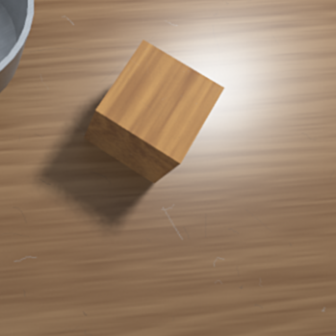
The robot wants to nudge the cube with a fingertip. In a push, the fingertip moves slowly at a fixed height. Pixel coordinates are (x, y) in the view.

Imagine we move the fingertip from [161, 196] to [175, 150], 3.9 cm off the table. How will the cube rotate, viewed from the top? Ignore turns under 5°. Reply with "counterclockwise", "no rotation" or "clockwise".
counterclockwise

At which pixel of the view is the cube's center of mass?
[149, 114]

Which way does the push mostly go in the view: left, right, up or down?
up
